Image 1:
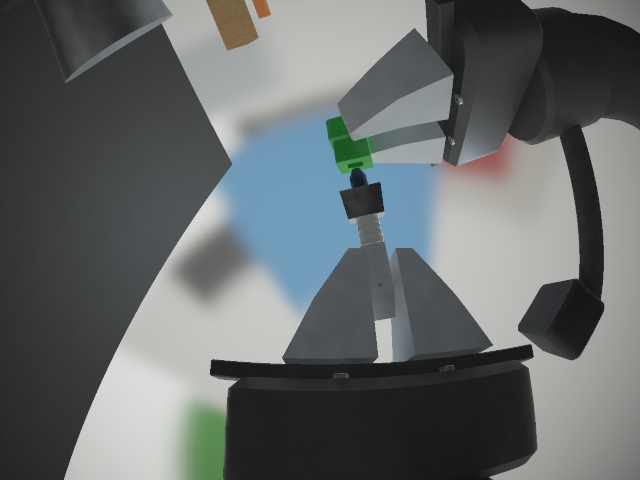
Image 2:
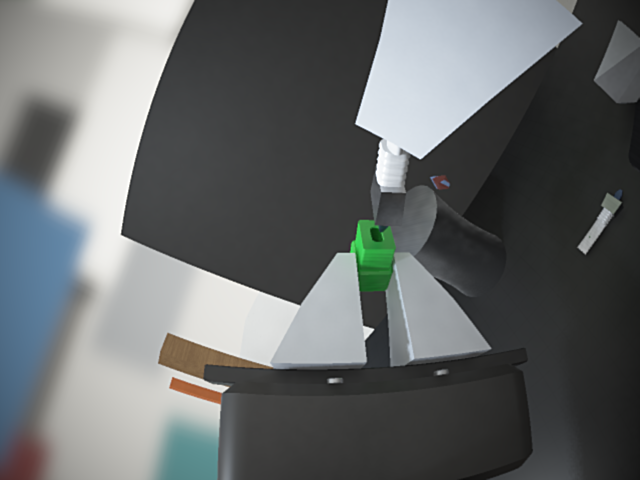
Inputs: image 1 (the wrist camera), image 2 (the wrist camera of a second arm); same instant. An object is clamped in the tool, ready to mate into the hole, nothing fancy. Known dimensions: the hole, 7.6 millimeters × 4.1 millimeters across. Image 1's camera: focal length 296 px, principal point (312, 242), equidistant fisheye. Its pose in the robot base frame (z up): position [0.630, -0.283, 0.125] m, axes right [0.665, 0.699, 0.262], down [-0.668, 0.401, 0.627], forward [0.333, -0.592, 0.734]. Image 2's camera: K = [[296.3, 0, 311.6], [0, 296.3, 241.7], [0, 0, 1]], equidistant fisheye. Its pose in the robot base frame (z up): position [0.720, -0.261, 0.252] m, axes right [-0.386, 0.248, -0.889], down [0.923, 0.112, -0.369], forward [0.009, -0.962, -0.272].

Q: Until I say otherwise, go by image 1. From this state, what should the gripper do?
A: Tilt the object's rear end 3 degrees left, pivoting on its tip. Turn it 4 degrees counterclockwise, as seen from its rear end. Shift the object 1.3 mm away from the camera. Then slide it straight in.
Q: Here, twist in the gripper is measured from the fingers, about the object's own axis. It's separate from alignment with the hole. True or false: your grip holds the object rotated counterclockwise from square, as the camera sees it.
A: True
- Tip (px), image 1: (355, 168)
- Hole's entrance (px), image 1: (355, 165)
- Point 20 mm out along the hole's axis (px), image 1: (362, 206)
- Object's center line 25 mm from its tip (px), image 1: (367, 222)
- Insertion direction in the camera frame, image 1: [-0.10, -0.96, 0.24]
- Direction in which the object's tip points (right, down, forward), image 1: [-0.16, -0.96, 0.22]
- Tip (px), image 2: (381, 229)
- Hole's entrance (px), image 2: (376, 234)
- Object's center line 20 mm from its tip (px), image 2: (389, 185)
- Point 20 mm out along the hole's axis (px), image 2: (385, 189)
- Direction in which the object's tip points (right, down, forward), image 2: [0.03, 0.67, 0.74]
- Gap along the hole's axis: 2.5 mm
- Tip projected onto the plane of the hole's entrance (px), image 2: (380, 234)
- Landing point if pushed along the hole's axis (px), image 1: (354, 163)
